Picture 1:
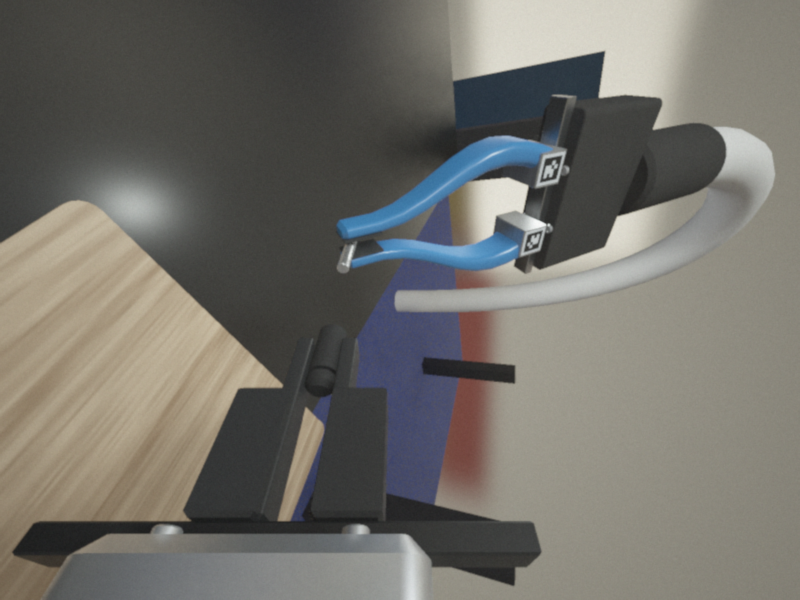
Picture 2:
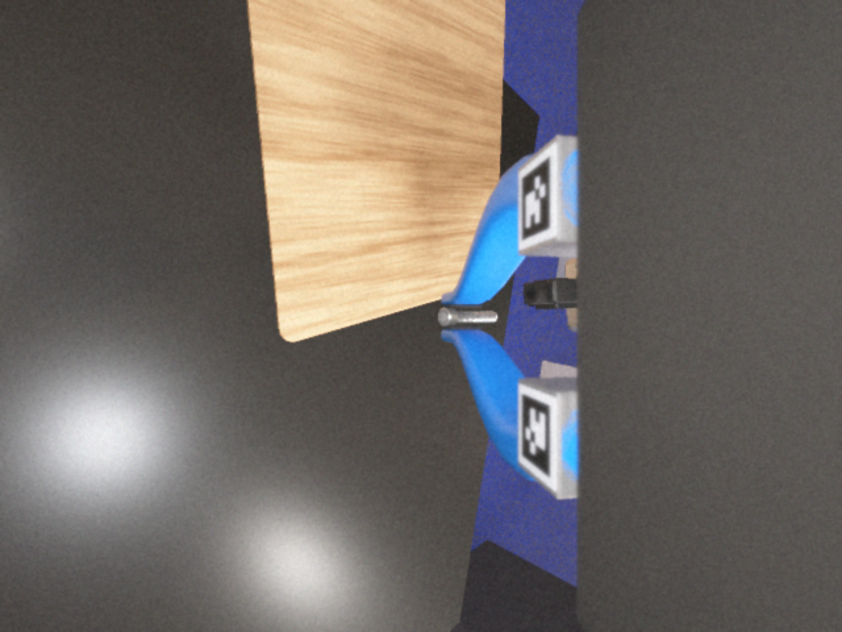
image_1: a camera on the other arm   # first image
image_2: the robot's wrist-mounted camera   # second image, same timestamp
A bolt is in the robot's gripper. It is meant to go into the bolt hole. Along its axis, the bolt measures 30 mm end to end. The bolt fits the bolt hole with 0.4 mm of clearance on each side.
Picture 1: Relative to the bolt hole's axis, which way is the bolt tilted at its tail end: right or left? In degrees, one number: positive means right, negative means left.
+2
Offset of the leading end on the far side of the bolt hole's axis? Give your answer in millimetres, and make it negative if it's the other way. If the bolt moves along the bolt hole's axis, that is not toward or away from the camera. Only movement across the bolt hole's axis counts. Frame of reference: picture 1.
-10
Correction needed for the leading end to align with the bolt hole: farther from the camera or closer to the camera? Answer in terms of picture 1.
Farther
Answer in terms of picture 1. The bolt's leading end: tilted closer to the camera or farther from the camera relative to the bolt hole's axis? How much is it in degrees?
Closer, 2 deg
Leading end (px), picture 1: (342, 268)
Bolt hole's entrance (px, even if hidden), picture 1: (333, 333)
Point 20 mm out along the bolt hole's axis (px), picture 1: (342, 298)
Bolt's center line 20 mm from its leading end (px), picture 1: (350, 245)
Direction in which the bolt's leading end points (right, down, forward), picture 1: [-0.04, 0.61, -0.79]
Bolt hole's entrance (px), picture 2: (530, 293)
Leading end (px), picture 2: (493, 317)
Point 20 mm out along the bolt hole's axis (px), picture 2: (502, 293)
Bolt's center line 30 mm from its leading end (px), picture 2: (443, 317)
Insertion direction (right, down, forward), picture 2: [0.80, -0.04, 0.60]
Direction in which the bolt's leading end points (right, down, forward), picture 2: [0.79, 0.00, 0.61]
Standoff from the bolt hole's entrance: 27 mm
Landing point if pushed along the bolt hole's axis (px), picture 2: (531, 315)
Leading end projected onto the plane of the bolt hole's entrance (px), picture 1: (330, 312)
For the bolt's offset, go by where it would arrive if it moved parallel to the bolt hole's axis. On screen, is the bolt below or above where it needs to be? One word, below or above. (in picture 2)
below
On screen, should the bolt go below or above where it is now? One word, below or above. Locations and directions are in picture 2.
above
